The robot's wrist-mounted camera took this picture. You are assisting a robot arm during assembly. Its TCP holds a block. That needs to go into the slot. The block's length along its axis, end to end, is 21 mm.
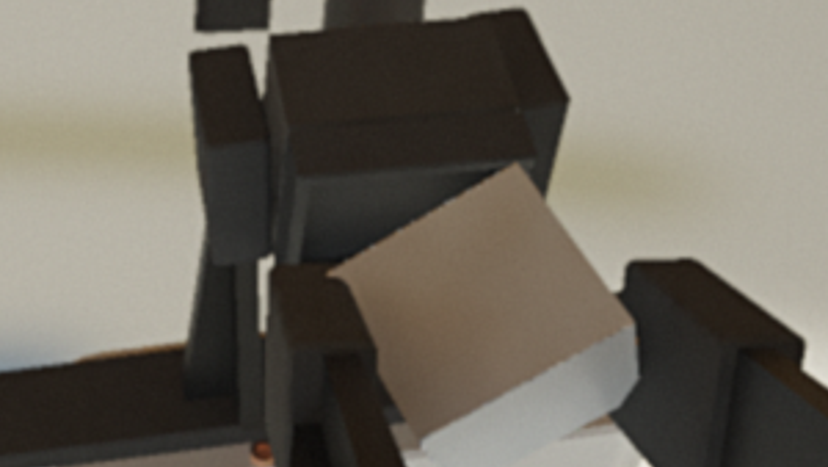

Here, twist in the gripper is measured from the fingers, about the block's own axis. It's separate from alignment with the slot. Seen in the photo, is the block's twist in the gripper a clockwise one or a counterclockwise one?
It's a counterclockwise twist.
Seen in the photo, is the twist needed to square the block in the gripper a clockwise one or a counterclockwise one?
It's a clockwise twist.
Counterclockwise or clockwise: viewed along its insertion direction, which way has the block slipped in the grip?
It has slipped counterclockwise in the grip.
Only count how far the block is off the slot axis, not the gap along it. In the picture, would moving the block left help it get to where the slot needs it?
Yes
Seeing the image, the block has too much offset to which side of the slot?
The right
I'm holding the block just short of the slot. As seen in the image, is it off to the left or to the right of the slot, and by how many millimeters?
To the right, 3.5 mm
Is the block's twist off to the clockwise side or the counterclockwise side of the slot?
counterclockwise
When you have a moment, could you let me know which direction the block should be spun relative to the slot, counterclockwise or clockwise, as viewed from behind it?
Clockwise
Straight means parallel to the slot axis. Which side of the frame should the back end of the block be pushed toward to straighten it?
Left
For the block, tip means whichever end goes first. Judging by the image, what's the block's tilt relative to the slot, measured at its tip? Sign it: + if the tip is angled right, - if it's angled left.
-15.5°
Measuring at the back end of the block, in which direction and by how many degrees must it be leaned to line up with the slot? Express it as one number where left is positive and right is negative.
+15.5°
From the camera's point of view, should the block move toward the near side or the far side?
Toward the far side.
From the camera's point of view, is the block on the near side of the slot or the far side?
The near side.
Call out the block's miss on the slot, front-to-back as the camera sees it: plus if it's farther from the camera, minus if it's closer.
-8.9 mm
